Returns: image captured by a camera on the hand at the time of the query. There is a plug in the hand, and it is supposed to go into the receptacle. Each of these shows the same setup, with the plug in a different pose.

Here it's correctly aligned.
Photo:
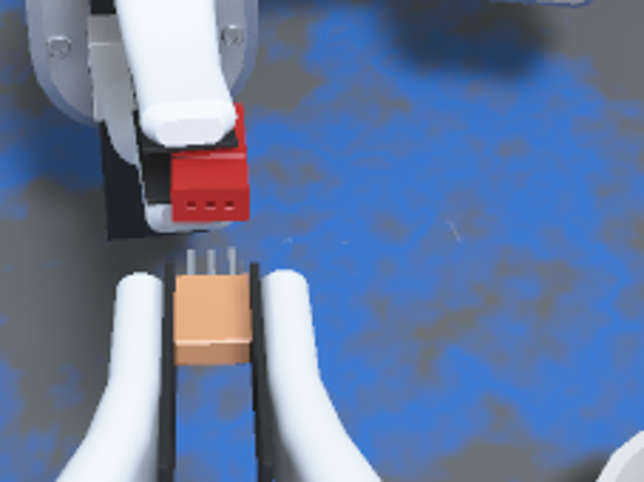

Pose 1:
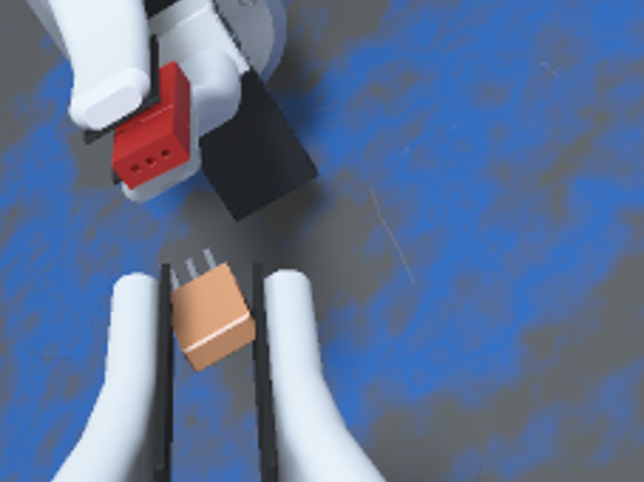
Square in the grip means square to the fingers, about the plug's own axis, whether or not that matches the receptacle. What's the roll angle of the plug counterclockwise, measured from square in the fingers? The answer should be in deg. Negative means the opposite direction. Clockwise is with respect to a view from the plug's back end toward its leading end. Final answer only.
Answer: 26
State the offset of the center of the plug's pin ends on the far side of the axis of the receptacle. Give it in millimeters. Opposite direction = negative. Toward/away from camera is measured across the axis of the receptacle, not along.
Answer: -0.8
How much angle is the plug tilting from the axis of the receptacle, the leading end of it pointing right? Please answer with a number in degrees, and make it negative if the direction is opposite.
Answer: -11
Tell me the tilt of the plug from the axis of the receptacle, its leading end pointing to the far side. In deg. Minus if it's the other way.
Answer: 7
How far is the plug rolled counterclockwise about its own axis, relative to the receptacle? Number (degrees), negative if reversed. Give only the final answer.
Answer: -4
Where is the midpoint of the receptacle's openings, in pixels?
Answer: (150, 161)
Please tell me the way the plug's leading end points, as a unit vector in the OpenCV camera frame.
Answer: [-0.22, -0.39, 0.89]

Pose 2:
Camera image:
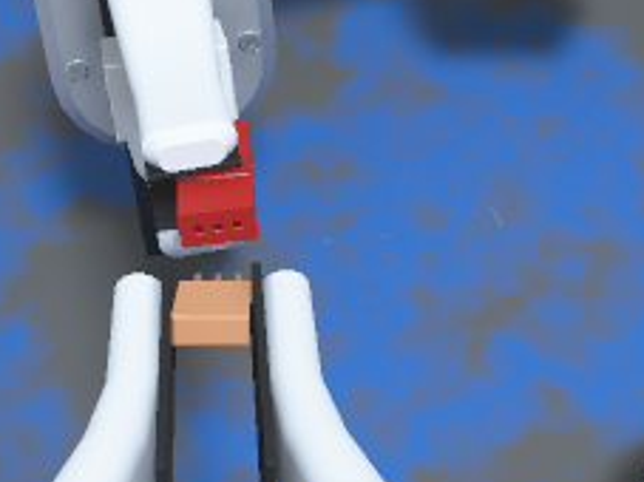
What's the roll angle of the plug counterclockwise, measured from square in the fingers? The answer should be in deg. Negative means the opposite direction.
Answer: -1
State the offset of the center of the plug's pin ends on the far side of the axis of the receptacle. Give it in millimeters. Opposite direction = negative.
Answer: 1.3
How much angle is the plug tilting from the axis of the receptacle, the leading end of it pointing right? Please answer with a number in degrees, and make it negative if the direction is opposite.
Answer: 3
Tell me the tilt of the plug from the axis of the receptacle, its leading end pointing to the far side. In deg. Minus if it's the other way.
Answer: 19
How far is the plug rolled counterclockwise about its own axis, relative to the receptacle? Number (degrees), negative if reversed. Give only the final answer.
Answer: -6
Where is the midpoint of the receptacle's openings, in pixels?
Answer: (217, 227)
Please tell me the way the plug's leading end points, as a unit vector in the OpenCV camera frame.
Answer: [0.04, -0.22, 0.98]

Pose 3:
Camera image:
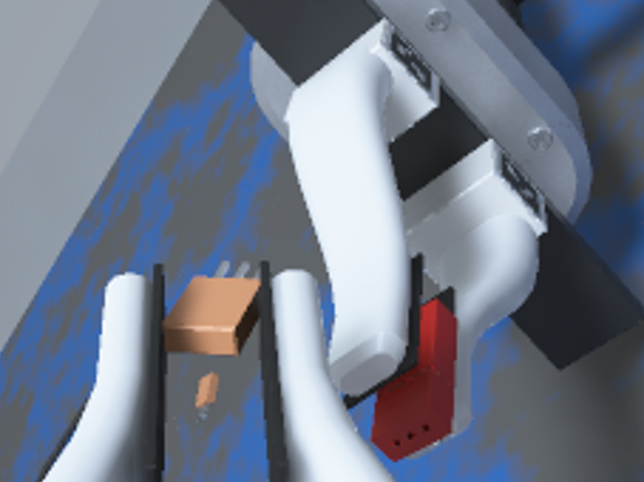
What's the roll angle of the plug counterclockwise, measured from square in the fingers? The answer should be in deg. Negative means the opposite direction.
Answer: 5
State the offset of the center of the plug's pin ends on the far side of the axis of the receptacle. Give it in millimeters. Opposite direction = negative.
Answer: -24.4
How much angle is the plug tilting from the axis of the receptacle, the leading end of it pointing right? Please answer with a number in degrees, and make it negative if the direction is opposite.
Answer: 6
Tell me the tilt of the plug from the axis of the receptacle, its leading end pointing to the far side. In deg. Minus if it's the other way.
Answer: 10
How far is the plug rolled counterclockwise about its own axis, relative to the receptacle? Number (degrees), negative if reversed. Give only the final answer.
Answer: -36
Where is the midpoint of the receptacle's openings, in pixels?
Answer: (411, 436)
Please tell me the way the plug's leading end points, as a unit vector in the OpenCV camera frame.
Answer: [0.28, -0.36, 0.89]
